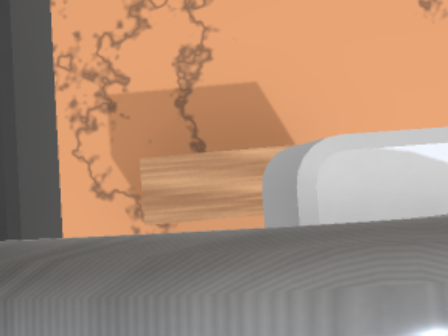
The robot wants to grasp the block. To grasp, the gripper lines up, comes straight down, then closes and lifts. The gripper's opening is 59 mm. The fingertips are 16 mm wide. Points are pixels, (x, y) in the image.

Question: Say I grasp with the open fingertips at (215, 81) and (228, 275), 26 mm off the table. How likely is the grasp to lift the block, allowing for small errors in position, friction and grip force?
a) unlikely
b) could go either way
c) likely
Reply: b
